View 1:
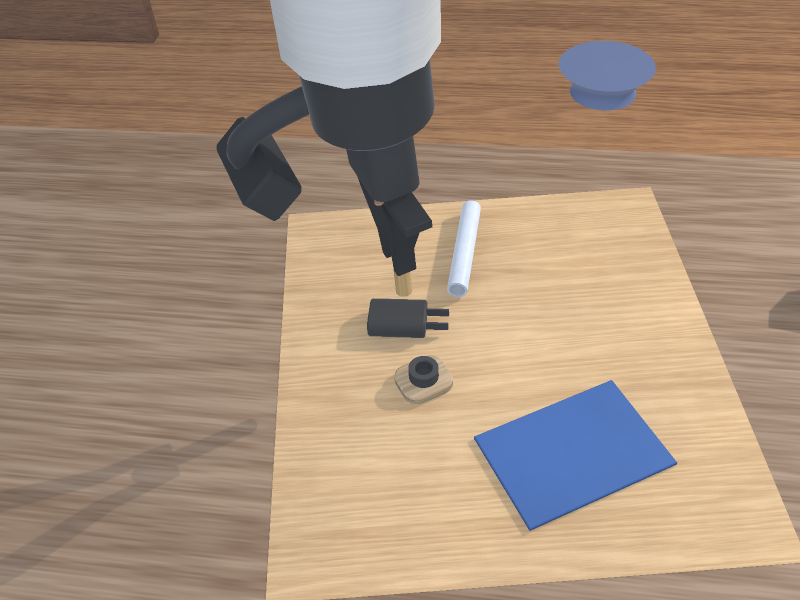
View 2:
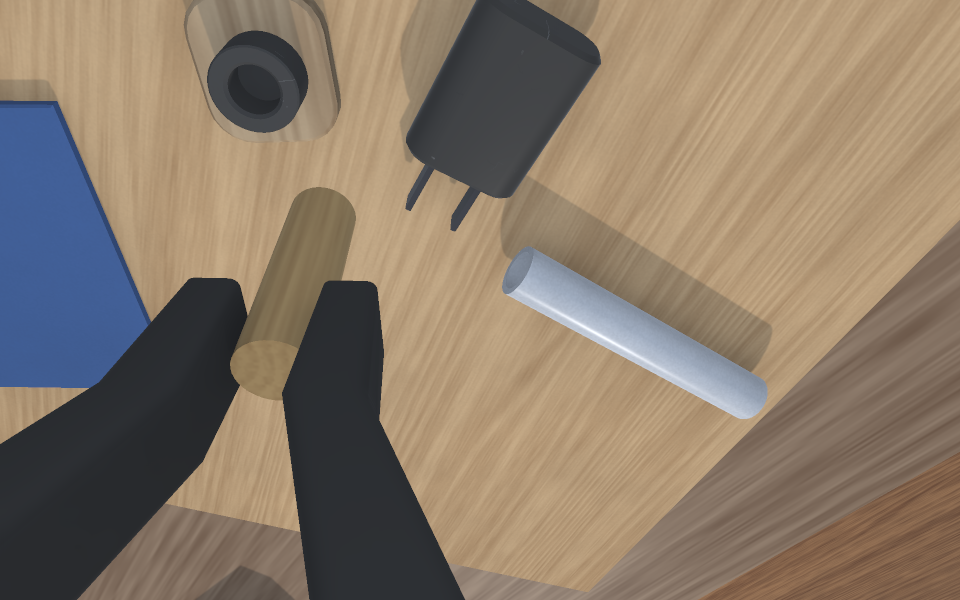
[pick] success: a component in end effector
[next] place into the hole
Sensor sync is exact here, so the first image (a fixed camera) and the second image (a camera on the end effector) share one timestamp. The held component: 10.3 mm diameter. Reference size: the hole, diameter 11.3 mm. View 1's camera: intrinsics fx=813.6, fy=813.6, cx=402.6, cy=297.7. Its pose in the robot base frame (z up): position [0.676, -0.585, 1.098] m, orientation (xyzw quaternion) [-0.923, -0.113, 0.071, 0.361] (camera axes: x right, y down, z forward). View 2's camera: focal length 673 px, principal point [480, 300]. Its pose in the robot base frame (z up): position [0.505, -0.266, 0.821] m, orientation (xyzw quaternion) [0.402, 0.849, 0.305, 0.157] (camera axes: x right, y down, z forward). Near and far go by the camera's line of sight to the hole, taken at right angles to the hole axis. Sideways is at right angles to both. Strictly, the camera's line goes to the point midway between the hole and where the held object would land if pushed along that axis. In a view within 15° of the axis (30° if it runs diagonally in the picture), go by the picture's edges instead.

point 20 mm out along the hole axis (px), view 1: [422, 347]
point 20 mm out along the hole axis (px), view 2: [224, 133]
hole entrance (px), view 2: [253, 91]
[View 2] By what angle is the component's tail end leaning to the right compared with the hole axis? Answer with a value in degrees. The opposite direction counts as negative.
1.2
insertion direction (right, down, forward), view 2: [0.02, -0.64, 0.77]
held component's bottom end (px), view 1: [404, 290]
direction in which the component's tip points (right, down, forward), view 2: [-0.01, -0.64, 0.77]
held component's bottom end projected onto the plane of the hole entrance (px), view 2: [368, 92]
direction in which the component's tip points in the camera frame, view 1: [0.07, 0.70, 0.71]
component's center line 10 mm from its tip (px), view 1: [402, 279]
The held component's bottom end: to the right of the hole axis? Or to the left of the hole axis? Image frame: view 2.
right
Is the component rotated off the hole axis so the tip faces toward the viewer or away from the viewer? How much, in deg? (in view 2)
1.4° away
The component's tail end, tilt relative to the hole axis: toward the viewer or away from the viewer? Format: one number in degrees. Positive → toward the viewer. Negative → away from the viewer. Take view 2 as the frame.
1.4
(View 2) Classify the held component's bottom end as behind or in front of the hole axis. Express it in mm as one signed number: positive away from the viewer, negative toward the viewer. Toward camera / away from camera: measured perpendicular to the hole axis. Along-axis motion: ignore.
-14.0
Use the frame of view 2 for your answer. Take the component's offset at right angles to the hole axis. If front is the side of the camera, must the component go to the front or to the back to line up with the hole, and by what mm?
To the back, 14.0 mm.
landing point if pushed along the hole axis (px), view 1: [407, 340]
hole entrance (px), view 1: [423, 367]
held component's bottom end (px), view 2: [323, 215]
